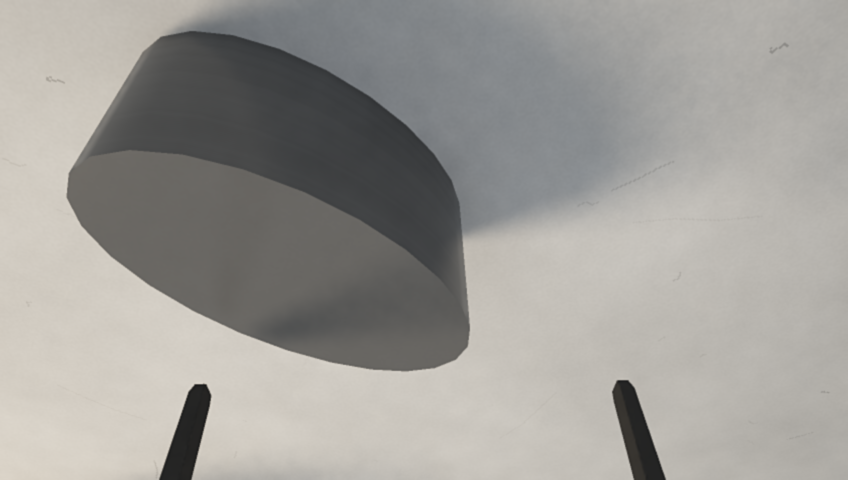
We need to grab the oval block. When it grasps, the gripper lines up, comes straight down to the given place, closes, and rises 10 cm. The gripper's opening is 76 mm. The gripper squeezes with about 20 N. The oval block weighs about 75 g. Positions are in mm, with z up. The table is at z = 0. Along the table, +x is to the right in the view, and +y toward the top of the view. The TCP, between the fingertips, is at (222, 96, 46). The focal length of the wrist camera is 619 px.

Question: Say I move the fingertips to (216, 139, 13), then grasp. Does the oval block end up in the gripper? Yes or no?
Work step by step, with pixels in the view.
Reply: Open fingertips: (159, 92) and (592, 92)
Their height above the table: 13 mm
Way in: a finger hits the oval block at (111, 165).
Answer: No
